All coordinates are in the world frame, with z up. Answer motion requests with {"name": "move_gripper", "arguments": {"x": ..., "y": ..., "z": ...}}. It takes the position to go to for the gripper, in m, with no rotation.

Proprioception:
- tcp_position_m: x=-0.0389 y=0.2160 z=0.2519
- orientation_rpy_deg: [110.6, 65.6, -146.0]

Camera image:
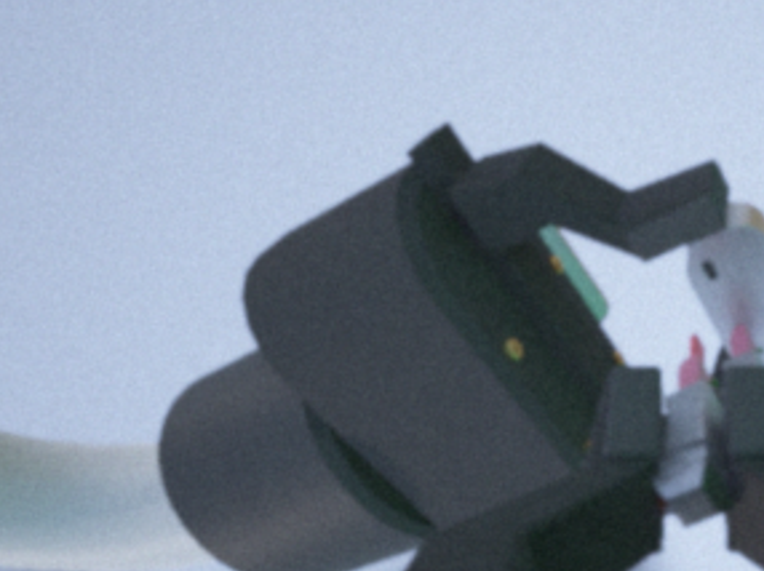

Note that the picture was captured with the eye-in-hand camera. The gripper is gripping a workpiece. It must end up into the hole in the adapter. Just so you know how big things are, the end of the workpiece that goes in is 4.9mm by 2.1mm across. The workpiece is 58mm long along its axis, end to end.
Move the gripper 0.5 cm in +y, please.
{"name": "move_gripper", "arguments": {"x": -0.0389, "y": 0.2210, "z": 0.2519}}
